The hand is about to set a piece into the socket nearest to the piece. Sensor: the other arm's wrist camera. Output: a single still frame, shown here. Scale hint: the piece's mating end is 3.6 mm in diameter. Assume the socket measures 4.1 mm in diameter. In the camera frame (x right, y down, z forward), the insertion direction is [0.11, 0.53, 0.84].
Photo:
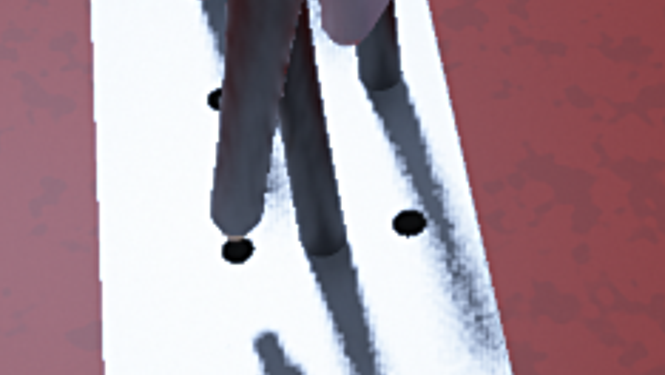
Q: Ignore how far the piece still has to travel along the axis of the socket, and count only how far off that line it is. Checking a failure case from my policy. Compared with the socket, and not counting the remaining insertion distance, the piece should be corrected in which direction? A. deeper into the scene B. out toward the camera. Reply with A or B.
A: A
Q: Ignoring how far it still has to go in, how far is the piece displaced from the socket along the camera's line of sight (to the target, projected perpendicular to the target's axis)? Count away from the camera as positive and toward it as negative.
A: -4.8 mm
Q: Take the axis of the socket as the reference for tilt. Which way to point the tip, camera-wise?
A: Toward the camera.
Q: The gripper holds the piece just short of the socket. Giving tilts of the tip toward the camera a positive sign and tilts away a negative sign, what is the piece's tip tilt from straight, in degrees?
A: -20°
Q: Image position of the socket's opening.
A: [237, 250]
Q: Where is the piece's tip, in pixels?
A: [234, 224]
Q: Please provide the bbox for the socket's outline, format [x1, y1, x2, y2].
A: [220, 235, 255, 265]
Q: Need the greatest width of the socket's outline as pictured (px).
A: 35 px
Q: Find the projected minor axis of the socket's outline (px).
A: 29 px
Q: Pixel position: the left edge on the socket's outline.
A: [220, 255]
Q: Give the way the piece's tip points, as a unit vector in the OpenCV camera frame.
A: [-0.09, 0.26, 0.96]
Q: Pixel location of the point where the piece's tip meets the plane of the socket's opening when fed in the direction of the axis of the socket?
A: [250, 283]
